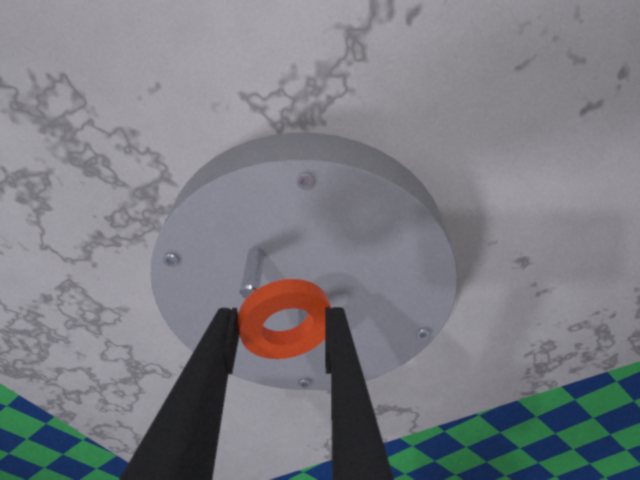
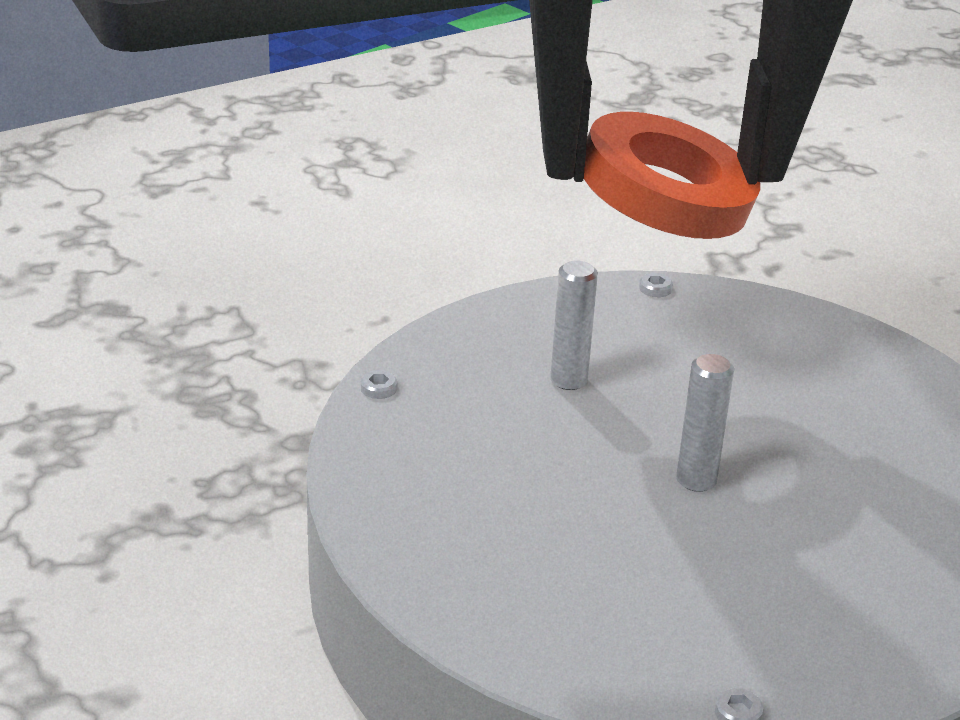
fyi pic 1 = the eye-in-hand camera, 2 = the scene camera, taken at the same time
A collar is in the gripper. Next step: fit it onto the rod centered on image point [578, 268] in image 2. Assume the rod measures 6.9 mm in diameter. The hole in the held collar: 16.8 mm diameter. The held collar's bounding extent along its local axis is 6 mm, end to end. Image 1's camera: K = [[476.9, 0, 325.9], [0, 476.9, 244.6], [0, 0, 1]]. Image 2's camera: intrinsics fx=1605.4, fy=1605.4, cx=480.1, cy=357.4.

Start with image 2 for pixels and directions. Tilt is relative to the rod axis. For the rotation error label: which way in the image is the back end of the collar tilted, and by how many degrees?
Right, 14.2°
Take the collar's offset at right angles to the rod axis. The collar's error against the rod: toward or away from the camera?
Away
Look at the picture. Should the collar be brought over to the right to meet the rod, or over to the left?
left
